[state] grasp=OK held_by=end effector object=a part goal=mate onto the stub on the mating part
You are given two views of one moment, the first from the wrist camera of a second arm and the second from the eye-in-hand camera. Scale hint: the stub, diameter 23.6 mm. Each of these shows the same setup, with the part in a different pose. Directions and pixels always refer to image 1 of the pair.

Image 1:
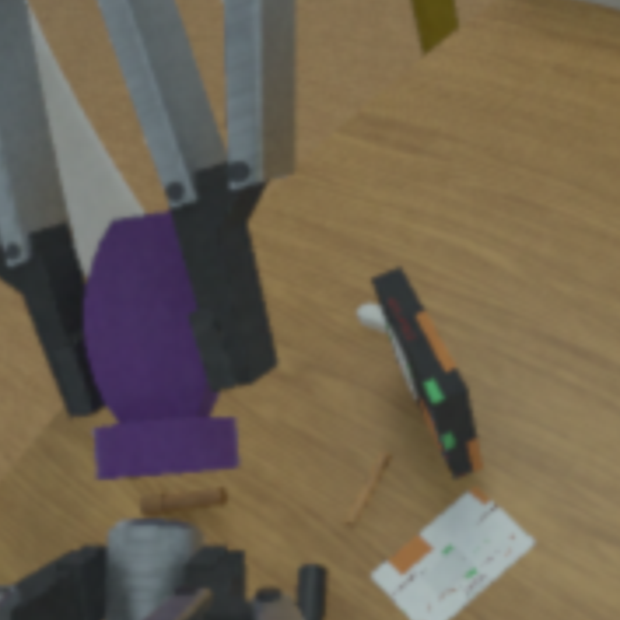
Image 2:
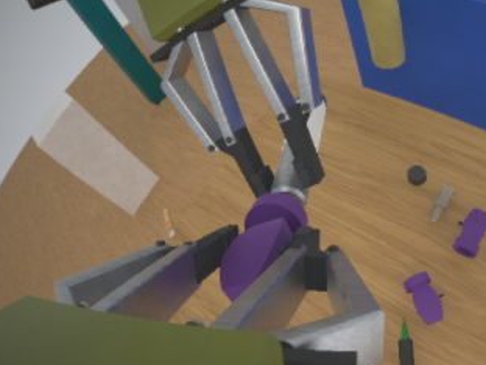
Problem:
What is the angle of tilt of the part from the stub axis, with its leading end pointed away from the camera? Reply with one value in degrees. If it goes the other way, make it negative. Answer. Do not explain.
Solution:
14
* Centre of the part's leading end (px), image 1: (168, 473)
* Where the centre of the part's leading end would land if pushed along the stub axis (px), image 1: (166, 524)

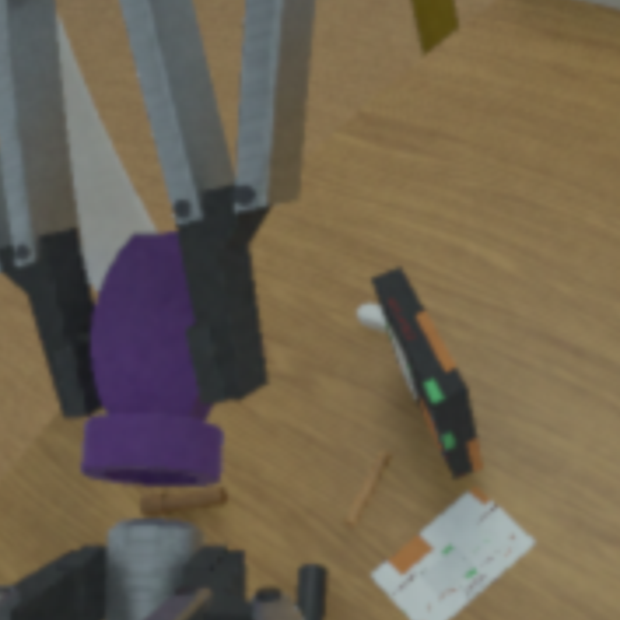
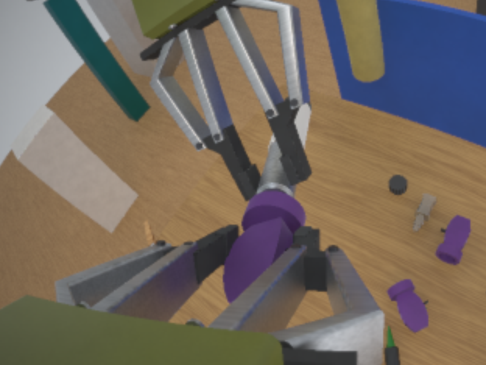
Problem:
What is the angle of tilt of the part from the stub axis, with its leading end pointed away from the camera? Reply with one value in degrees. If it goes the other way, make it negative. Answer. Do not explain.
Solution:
4
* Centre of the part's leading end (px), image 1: (150, 477)
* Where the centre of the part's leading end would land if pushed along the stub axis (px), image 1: (148, 526)

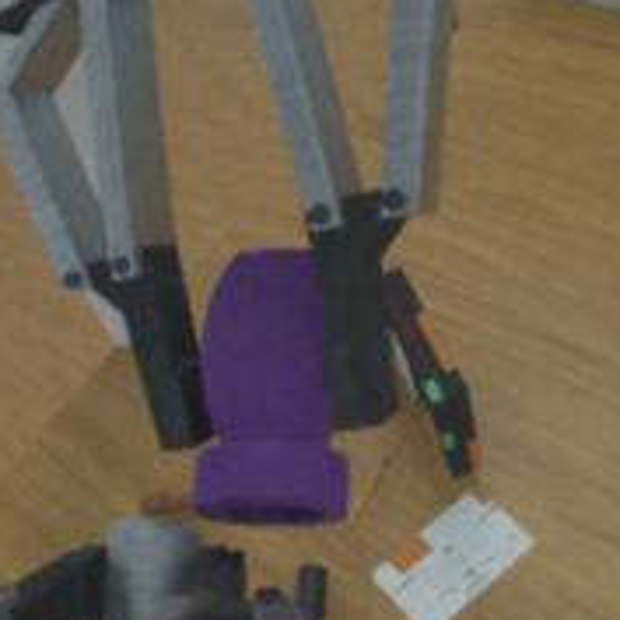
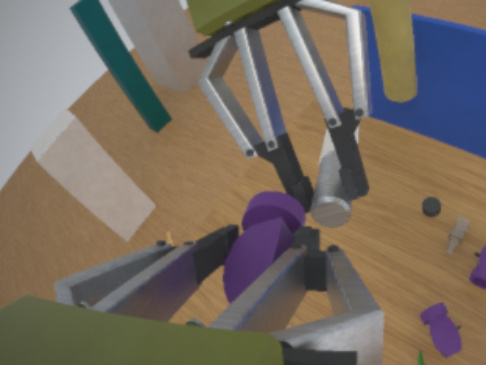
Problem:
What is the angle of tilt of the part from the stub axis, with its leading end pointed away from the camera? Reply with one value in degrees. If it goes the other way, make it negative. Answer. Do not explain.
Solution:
-1
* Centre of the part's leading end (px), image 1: (270, 514)
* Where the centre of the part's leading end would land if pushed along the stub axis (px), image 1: (270, 516)
